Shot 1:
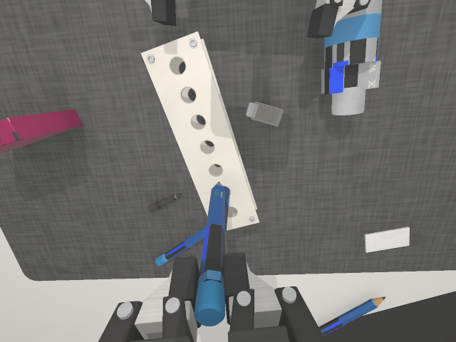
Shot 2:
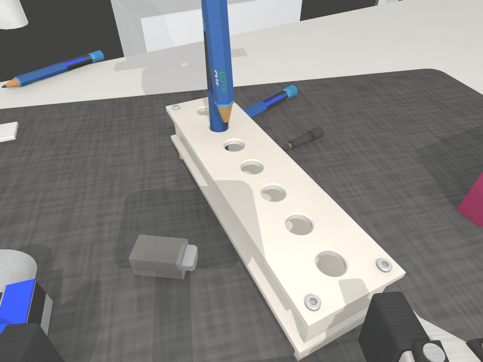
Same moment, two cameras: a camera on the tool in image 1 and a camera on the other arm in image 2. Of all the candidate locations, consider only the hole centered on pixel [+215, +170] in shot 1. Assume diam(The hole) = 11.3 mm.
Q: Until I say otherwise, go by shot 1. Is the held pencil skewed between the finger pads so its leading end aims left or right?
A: Right
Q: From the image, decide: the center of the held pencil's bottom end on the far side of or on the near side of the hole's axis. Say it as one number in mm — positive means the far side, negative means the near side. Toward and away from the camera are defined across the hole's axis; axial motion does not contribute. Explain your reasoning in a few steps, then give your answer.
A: Shot 1: leading end at (218, 182), hole at (215, 170)
Shot 2: leading end at (226, 126), hole at (234, 144)
Let g be the gap along the axis, d the offset away from shot 1's camera, and s the offset to the right in shot 1
s ≈ 4.7 mm
In shot 1 it looks 8.2 mm out along the axis: 0.37 g + 0.93 d - 0.03 s = 8.2
In shot 2 it looks 10.0 mm out along the axis: 0.82 g + 0.58 d + 0.07 s = 10.0
Solving: g = 7.6 mm, d = 6.0 mm
Final answer: +6.0
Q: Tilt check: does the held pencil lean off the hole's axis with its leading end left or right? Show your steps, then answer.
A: Leading end at (218, 182)
50 mm back along its center line: (216, 215)
If it were straight, that would be at (211, 215)
The difference has a component of 4.7 px right
At about 1.66 px/mm, that's 4.7 / 1.66 = 2.8 mm
Its rear end leans asin(2.8 / 50) = 3° that way, so its leading end points left
Final answer: Left
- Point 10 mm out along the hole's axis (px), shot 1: (214, 175)
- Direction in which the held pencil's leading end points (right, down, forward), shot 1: [-0.03, -0.34, 0.94]
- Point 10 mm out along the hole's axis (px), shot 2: (233, 129)
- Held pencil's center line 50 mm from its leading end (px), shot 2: (217, 31)
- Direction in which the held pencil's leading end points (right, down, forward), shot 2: [0.05, 0.74, 0.67]
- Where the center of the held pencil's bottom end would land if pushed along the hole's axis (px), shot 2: (227, 138)
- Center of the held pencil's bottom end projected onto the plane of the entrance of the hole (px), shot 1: (219, 178)
